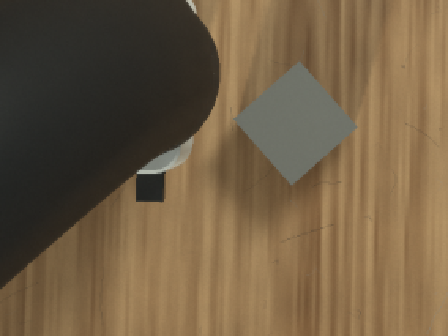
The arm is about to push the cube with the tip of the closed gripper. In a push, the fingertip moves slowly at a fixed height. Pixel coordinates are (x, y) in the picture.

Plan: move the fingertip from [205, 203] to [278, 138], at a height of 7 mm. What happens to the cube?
It slides along with almost no turn.
